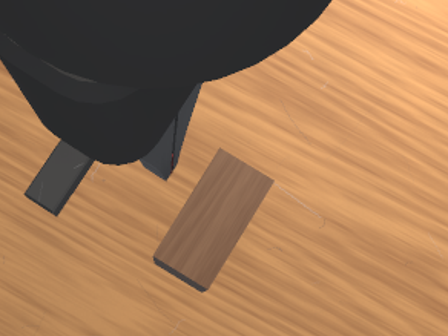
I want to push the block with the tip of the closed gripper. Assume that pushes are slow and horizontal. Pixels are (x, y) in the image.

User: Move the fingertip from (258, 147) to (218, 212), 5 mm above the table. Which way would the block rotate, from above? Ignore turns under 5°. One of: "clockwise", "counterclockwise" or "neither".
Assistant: neither
